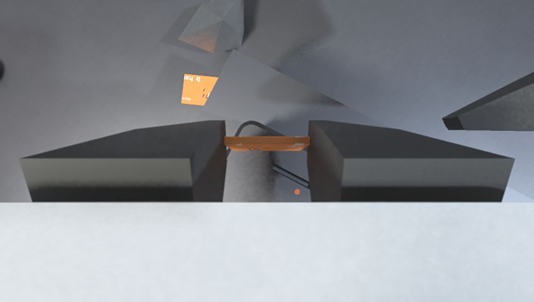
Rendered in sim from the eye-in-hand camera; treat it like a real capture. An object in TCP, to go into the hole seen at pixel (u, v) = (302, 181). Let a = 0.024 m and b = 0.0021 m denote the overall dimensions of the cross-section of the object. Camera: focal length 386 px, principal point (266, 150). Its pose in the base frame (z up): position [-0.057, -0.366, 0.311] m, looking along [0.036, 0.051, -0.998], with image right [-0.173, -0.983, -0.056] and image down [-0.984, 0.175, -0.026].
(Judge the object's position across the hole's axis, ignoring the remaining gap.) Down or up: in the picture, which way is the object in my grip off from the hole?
up
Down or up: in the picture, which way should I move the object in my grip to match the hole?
down
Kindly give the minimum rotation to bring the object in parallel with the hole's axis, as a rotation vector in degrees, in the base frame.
[-4, -1, 0]
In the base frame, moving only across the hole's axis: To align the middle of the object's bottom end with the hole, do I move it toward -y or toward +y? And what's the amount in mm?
-y, 10.5 mm
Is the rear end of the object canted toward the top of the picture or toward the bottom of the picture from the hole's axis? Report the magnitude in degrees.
Up, 2°
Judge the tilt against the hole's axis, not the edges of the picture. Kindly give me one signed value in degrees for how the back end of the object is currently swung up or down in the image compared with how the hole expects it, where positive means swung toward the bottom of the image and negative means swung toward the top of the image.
-2°
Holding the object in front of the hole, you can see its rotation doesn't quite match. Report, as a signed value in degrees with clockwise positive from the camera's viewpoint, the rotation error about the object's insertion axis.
-28 degrees
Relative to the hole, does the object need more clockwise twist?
Yes.
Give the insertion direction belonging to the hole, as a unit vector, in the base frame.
[0.00, 0.00, -1.00]
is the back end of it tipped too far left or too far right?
right
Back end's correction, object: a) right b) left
b
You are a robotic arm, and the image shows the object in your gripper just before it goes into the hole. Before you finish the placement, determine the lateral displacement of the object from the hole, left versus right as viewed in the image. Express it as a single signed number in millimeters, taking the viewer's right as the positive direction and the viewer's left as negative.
-12.9 mm
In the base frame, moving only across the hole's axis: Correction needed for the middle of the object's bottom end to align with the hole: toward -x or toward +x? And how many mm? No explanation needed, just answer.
-x, 14.4 mm
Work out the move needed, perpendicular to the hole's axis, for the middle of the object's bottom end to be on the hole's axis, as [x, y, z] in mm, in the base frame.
[-14.4, -10.5, 0.0]
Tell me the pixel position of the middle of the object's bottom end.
(266, 147)
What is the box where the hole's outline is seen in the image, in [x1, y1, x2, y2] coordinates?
[271, 163, 333, 200]
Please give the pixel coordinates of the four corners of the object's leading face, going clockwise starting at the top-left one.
(233, 144), (299, 144), (299, 150), (233, 150)
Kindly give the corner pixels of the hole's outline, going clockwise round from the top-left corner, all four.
(274, 163), (333, 194), (330, 200), (271, 169)
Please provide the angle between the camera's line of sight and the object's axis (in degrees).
4°
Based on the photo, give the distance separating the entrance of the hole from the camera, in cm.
14.2 cm
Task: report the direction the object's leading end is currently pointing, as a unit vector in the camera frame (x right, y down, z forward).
[-0.01, 0.06, 1.00]
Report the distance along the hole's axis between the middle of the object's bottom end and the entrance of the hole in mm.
Unclear when looking along the axis: probably 0 to 11 mm. A look from the side would help.
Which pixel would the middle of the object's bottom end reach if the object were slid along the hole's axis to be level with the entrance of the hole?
(266, 148)
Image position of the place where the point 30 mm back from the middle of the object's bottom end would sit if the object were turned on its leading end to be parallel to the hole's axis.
(260, 144)
